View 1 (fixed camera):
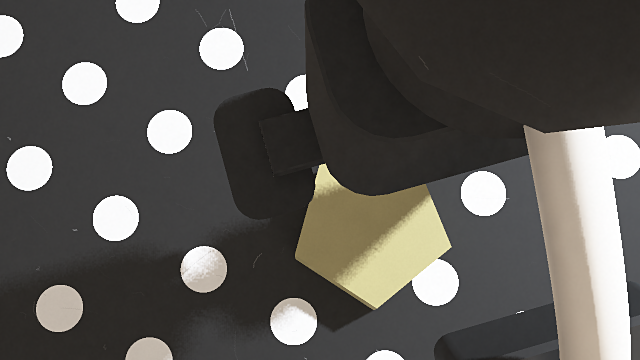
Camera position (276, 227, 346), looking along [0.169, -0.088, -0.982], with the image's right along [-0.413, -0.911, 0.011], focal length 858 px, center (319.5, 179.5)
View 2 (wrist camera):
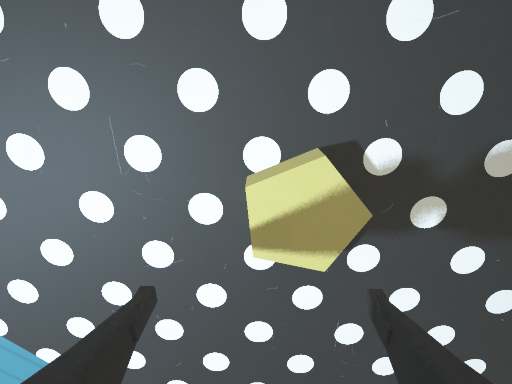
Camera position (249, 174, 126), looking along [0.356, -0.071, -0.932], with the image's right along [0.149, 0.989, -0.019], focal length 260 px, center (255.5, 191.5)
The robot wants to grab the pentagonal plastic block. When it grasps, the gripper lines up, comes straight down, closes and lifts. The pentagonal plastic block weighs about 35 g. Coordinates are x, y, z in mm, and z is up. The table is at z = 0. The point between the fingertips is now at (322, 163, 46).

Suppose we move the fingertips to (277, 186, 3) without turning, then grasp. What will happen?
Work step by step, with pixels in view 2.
Open fingertips: (209, 150) and (380, 151)
Their height above the table: 3 mm
Way in: clear.
The fingers overlap it by 13 mm from their tips.
They only catch its edge, so the first finger pushes it aside.
Answer: A finger catches its edge, and pushes it aside.

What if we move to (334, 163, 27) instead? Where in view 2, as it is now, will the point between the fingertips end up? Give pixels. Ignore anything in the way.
(263, 285)

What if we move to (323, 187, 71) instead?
(338, 353)

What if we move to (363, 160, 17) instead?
(264, 315)

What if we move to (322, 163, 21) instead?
(260, 256)

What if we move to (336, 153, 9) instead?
(244, 267)

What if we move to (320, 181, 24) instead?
(297, 253)
